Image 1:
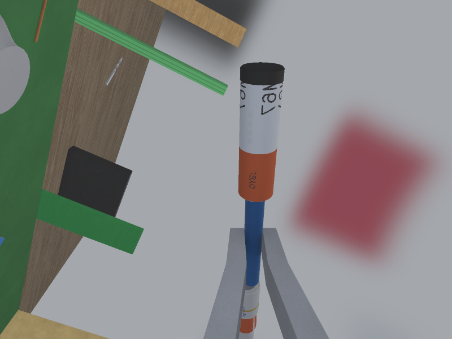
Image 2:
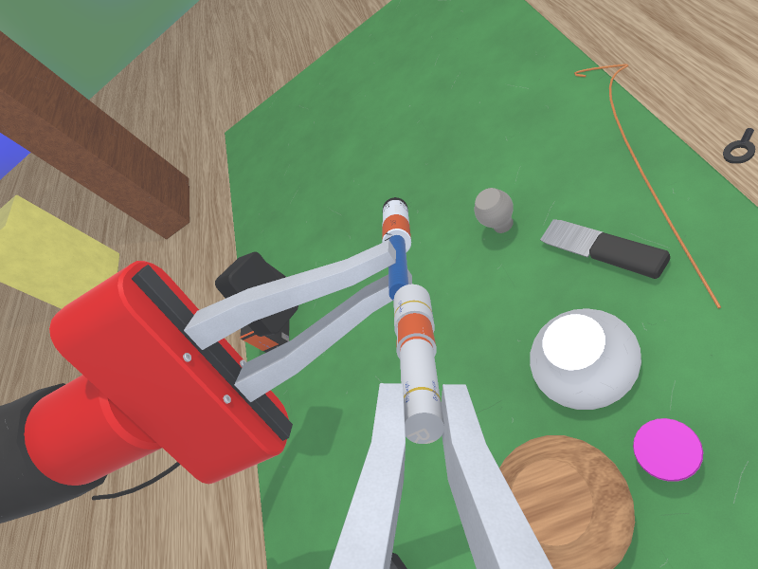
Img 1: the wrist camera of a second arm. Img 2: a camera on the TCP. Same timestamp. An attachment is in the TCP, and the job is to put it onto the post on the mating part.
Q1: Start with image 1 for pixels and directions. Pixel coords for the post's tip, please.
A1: x=250, y=279

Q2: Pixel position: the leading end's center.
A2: x=247, y=283

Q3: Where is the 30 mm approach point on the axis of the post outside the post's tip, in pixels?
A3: x=249, y=311

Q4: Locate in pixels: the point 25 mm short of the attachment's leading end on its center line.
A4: x=245, y=309

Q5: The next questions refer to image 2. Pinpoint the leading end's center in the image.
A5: x=411, y=300

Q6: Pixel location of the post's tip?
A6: x=399, y=292

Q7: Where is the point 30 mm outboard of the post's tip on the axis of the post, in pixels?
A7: x=400, y=326

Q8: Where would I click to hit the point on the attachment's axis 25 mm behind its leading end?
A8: x=414, y=329

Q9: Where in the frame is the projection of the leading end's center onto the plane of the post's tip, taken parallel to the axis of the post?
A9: x=411, y=290

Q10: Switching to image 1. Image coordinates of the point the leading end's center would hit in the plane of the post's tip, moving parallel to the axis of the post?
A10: x=247, y=272

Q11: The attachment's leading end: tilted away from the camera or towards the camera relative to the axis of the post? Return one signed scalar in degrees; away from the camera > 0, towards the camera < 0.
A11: 0.0

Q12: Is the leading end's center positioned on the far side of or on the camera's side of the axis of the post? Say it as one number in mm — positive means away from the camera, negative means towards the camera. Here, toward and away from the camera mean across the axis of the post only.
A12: 5

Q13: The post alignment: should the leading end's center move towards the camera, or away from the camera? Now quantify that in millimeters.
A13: 5 mm towards

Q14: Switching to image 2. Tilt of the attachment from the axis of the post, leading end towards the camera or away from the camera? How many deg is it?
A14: 0.0°
